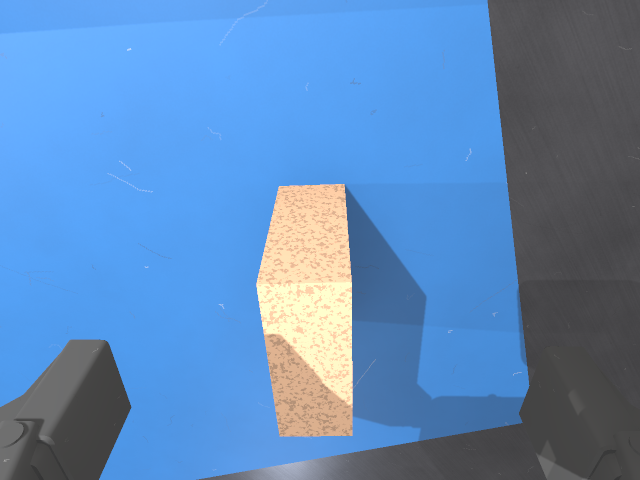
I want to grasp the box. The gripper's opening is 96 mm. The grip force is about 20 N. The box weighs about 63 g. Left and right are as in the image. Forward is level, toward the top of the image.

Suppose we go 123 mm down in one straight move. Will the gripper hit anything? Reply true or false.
true
